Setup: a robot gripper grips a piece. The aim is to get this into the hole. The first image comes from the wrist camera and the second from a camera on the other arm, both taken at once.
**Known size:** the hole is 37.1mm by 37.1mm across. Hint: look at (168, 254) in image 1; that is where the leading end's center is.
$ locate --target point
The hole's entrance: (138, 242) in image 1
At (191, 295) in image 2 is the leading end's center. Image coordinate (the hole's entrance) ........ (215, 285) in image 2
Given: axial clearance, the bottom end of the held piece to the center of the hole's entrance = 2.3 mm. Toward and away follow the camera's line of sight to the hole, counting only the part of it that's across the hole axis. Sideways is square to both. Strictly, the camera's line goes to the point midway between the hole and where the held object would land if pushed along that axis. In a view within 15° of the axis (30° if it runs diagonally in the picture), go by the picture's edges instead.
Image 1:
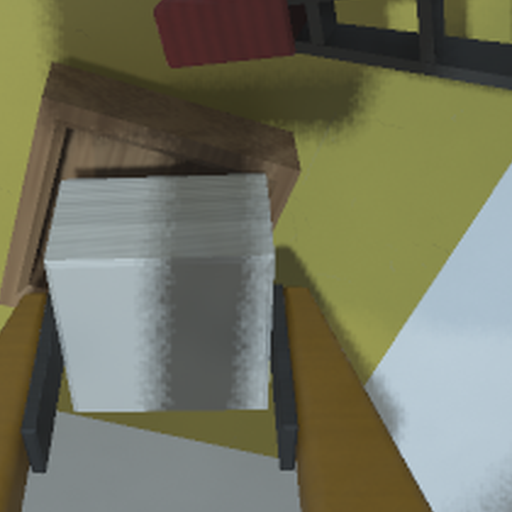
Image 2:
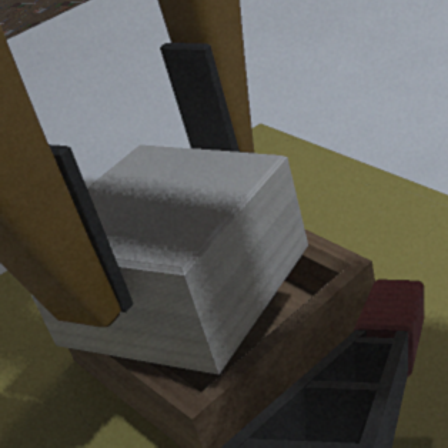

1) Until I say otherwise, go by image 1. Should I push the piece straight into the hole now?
No. Swing the piece's tail end 2° toward the viewer, pivoting on its leading end. Roll it 20° clockwise, as seen from its tail end. Move the piece 5.8 mm to the left and 0.9 mm toward the viewer. Then guide it straight in.
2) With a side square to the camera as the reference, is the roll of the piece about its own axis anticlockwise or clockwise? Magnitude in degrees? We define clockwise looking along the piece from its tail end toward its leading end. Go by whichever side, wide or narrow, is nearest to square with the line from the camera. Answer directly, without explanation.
anticlockwise, 5°
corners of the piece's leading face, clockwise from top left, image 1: (68, 181), (260, 175), (256, 318), (90, 321)
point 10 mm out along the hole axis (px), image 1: (136, 273)
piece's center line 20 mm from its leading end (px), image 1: (165, 325)
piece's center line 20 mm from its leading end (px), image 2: (164, 217)
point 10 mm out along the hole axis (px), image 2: (205, 249)
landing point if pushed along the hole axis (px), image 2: (194, 303)
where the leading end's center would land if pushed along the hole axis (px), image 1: (168, 247)
